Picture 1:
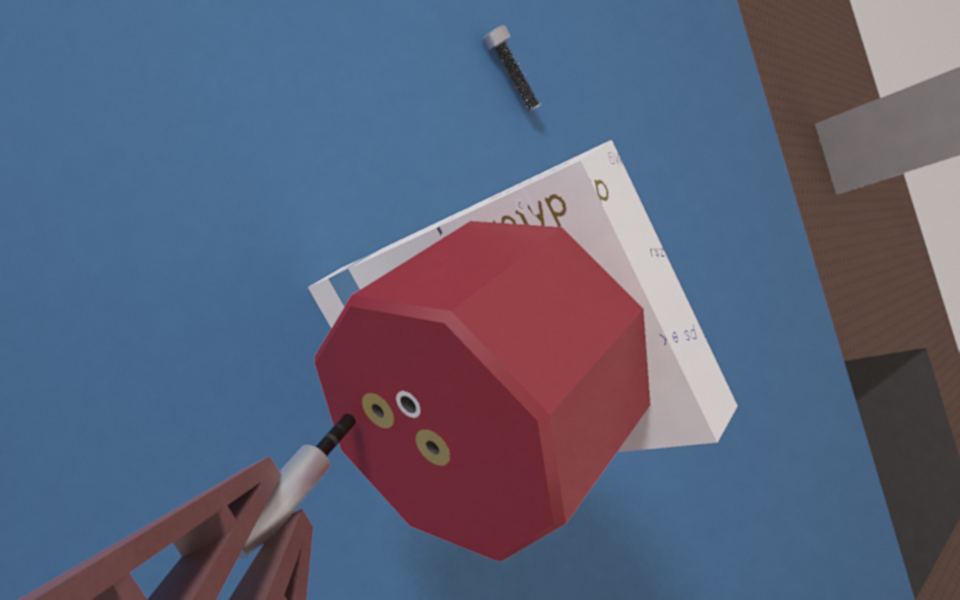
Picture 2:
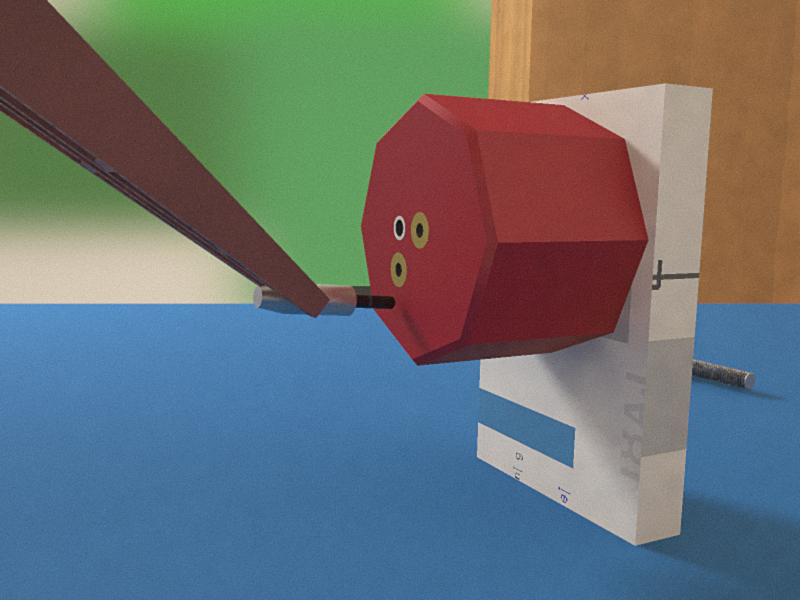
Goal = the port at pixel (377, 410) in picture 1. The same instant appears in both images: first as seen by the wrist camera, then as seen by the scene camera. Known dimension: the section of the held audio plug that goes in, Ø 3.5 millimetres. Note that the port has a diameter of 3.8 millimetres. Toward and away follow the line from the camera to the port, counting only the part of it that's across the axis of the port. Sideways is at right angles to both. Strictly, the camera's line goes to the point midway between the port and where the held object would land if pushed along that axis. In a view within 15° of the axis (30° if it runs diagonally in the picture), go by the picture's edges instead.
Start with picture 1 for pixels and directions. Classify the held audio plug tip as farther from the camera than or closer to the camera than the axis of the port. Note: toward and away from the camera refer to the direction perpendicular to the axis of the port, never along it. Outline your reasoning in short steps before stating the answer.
Picture 1: tip at (350, 417), port at (377, 410)
Picture 2: tip at (392, 302), port at (398, 269)
Let g be the gap along the axis, d the offset away from picture 1's camera, and s the offset downward in picture 1
s ≈ -2.7 mm
In picture 1 it looks 5.8 mm out along the axis: 0.84 g + 0.54 d + 0.01 s = 5.8
In picture 2 it looks 8.8 mm across the axis (down is positive): 0.99 d - 0.16 s = 8.8
Solving: g = 1.5 mm, d = 8.5 mm
Answer: farther
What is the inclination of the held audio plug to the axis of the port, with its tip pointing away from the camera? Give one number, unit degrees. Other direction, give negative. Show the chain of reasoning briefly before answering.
If it were straight, the held audio plug would be seen about 59° from end-on
It's seen about 56° from end-on
Its rear end leans 59 - 56 = 3° closer to the camera, so its tip points farther from the camera
Answer: 3
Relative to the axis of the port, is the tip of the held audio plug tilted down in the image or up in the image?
up
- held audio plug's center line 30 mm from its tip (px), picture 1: (267, 512)
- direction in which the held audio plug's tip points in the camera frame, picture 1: [0.43, -0.51, 0.75]
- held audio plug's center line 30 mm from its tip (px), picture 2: (293, 298)
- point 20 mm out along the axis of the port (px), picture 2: (329, 272)
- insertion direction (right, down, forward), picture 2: [0.89, -0.05, 0.46]
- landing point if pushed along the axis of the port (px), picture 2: (397, 302)
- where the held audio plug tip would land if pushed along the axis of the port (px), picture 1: (355, 414)
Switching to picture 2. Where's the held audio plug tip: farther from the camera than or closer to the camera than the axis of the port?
farther
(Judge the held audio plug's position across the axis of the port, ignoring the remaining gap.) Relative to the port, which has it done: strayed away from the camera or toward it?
away
